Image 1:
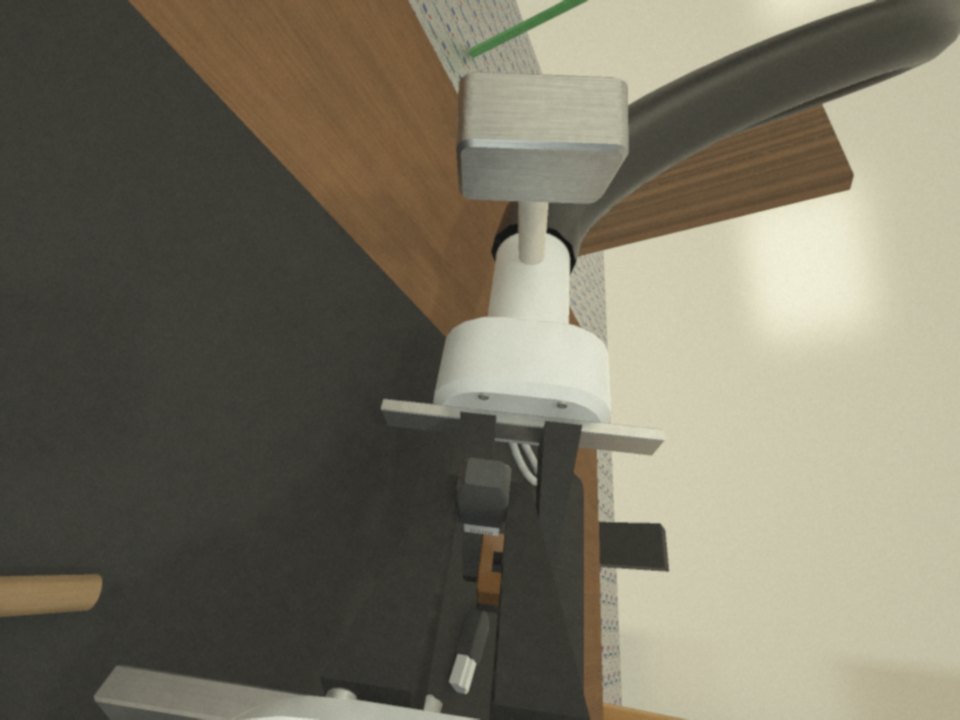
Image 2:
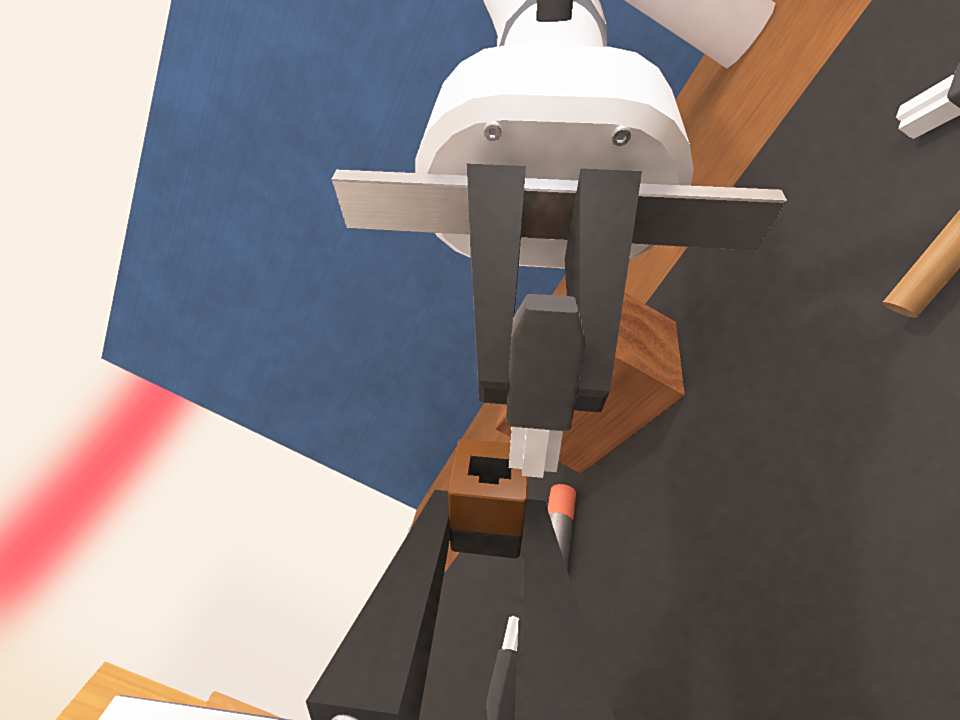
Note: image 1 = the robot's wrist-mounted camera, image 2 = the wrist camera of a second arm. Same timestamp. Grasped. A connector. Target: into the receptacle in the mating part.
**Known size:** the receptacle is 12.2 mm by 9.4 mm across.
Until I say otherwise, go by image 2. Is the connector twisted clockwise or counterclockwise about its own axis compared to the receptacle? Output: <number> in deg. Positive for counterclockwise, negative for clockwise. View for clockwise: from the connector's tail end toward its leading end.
0

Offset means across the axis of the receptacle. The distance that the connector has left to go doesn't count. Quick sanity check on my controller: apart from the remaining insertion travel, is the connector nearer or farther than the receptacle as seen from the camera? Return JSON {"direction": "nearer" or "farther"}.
{"direction": "nearer"}

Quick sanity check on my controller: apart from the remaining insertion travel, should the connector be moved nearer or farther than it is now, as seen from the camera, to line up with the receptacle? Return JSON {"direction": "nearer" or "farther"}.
{"direction": "farther"}

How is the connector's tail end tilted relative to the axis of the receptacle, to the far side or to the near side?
far side

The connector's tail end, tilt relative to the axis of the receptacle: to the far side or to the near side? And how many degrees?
far side, 4°
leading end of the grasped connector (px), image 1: [482, 524]
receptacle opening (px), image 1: [509, 563]
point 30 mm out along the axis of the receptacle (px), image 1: [515, 531]
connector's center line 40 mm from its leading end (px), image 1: [484, 477]
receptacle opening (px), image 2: [490, 467]
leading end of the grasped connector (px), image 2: [532, 461]
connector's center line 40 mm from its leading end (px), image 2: [549, 317]
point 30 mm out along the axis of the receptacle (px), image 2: [494, 384]
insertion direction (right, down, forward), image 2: [-0.02, 0.81, 0.58]
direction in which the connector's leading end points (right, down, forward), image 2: [-0.02, 0.85, 0.53]
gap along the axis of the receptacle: 13 mm
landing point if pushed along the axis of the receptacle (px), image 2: [528, 493]
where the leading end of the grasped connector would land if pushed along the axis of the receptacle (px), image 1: [481, 537]

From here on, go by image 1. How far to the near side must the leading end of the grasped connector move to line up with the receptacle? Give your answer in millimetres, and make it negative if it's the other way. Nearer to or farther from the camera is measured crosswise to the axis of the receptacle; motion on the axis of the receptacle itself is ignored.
8

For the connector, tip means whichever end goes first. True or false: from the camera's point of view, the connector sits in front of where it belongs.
False
